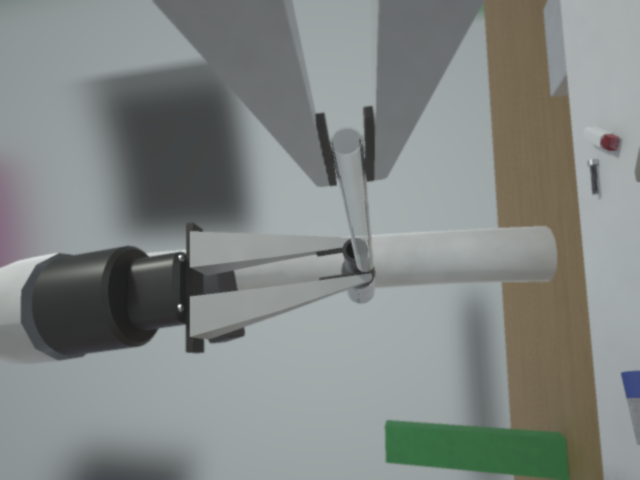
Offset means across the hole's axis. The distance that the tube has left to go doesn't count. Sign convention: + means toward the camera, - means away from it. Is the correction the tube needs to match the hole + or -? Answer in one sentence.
The correction is -.

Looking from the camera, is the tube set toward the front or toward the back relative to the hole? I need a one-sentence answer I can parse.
It is set toward the front.

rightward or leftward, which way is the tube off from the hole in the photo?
rightward

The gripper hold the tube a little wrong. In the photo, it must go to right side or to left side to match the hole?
Left side

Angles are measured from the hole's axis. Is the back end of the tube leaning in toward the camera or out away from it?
away

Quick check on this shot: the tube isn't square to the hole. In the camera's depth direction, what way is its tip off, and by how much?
Toward the camera, 3°
